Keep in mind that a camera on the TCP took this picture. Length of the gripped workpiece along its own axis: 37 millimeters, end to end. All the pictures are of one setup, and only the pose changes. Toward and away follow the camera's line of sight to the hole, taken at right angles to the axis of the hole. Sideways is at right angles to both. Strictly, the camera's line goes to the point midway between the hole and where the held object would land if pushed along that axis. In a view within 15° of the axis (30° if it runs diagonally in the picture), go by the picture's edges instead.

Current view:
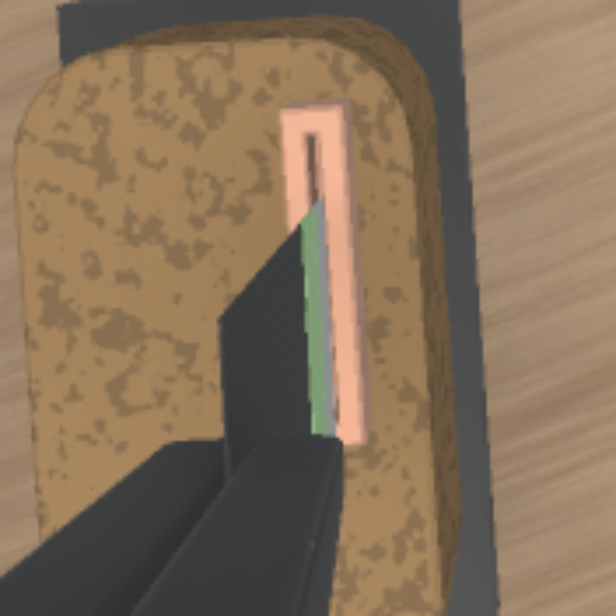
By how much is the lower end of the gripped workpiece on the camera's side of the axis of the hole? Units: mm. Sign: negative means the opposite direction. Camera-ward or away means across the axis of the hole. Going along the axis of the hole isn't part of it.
-4.4
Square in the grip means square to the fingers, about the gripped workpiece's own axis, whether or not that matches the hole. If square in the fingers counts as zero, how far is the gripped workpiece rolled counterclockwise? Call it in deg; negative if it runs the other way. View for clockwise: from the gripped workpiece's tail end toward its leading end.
0
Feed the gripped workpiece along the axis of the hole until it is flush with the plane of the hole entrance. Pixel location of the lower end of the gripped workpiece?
(328, 339)

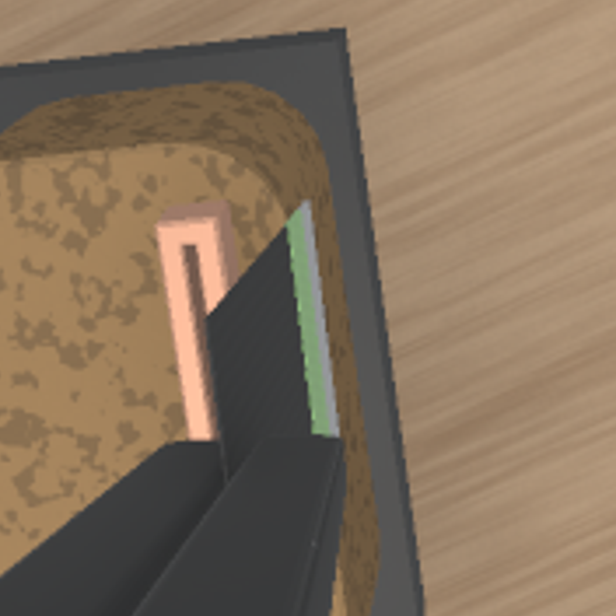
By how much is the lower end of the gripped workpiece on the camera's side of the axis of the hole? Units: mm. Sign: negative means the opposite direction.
9.3
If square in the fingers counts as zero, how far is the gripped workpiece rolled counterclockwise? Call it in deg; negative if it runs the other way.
4
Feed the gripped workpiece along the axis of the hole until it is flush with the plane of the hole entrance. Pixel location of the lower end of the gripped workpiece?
(329, 327)

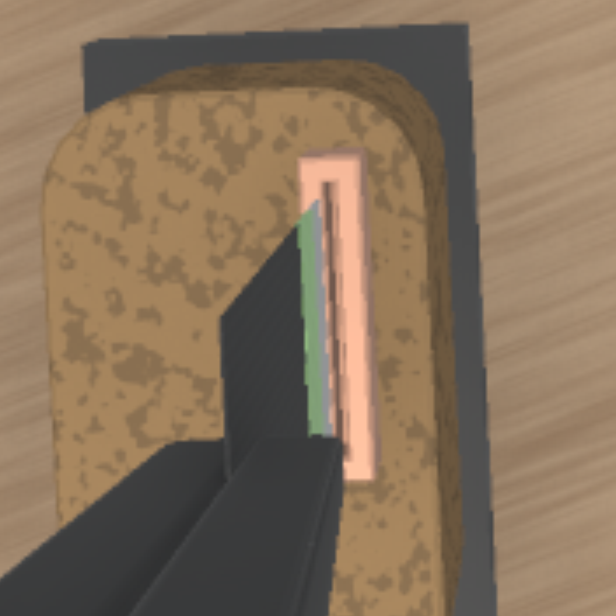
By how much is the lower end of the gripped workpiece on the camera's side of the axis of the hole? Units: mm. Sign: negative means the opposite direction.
0.0
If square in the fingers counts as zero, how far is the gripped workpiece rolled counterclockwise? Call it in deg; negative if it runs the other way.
0
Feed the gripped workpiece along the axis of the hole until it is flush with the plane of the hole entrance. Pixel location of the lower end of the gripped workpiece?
(335, 320)

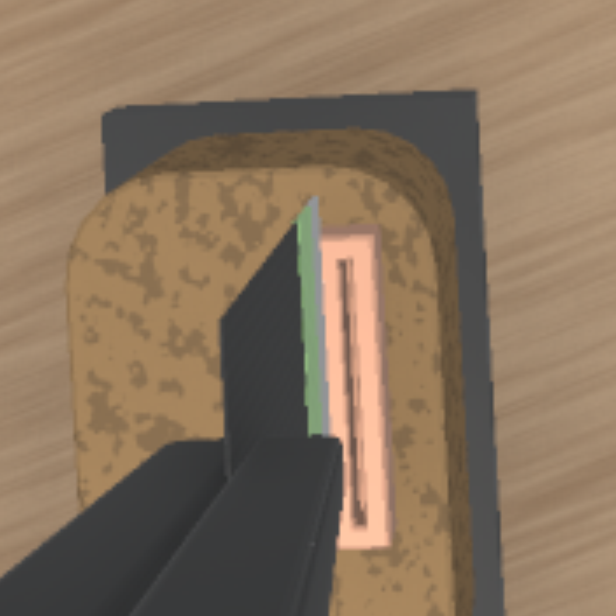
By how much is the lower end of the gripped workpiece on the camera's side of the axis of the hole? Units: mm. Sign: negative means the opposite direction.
7.8
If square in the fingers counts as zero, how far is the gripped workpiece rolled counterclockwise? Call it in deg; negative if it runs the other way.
0
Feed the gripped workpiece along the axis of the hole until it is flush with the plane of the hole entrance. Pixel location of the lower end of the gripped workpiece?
(342, 302)

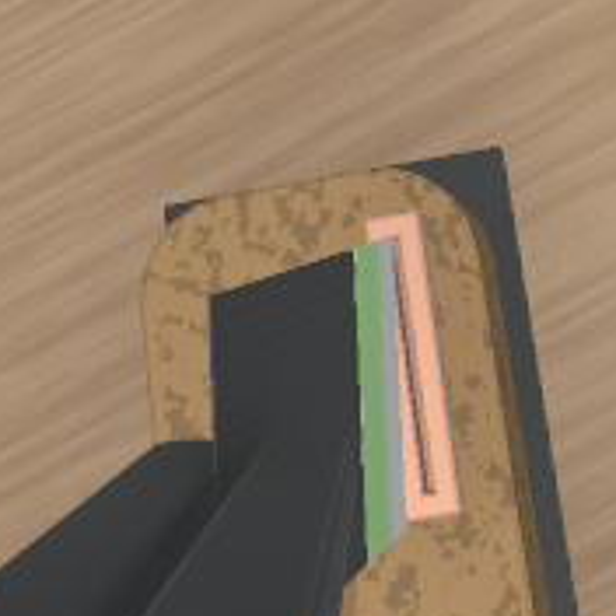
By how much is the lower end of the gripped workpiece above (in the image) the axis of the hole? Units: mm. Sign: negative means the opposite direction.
-1.1
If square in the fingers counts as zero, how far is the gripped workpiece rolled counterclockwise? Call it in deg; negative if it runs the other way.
1
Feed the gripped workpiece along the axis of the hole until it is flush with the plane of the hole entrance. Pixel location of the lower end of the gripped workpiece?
(430, 373)

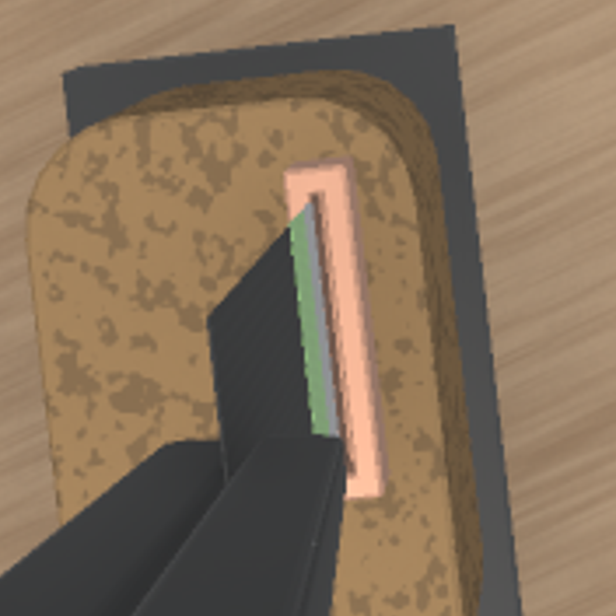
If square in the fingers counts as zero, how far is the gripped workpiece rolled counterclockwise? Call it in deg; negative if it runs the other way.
4
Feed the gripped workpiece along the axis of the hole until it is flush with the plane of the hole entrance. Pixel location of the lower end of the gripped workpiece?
(330, 334)

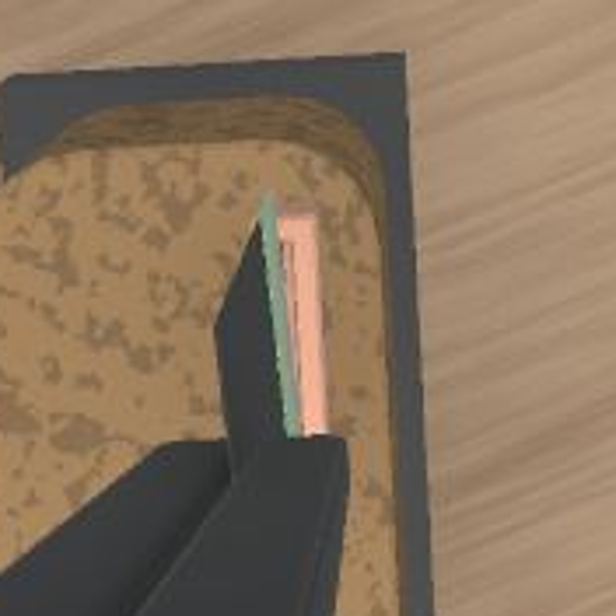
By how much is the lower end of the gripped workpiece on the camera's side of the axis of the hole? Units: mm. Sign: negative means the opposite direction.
5.0
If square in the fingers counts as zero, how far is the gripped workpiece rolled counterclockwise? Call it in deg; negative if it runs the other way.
3
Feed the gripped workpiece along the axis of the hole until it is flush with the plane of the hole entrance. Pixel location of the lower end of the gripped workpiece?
(287, 328)

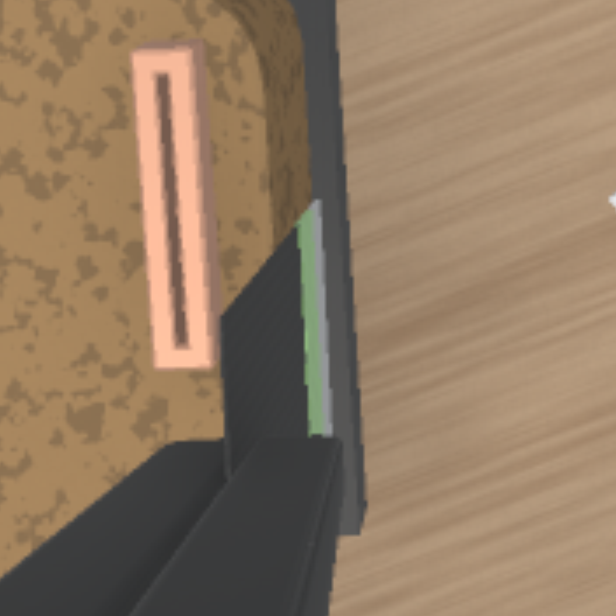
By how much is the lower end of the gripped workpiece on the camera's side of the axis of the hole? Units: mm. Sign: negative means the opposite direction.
-0.3
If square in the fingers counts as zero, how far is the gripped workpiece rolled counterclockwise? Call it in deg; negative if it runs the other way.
0
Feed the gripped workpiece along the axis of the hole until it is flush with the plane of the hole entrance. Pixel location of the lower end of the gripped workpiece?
(335, 314)
